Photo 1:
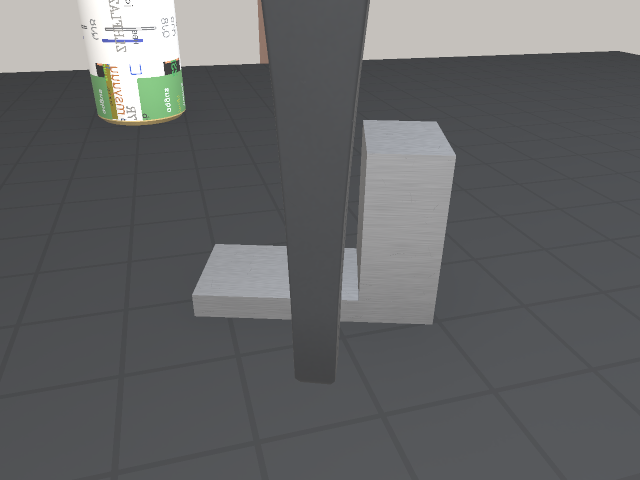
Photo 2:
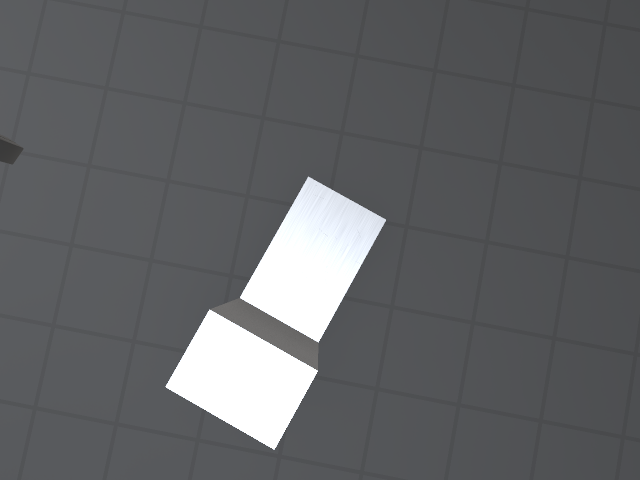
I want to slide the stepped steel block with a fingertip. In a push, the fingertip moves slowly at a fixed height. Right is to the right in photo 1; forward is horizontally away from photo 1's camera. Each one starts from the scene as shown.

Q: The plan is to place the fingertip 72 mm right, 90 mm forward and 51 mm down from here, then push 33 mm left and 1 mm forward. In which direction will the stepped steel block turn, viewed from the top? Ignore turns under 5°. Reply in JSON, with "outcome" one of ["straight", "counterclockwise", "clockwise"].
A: {"outcome": "clockwise"}

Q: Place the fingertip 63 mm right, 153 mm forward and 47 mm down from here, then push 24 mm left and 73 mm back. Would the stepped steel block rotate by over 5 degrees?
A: Yes

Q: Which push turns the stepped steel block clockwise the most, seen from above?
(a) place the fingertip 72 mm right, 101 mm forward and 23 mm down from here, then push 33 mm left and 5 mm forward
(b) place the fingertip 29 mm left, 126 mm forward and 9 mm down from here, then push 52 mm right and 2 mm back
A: (b)
